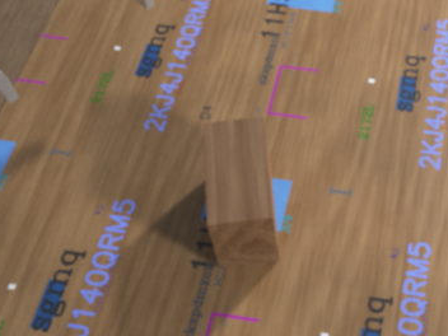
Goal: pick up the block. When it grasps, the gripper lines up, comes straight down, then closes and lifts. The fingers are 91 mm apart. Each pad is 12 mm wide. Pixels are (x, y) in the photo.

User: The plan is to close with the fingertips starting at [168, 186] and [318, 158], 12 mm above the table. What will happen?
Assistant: It's held firmly, and lifts cleanly.
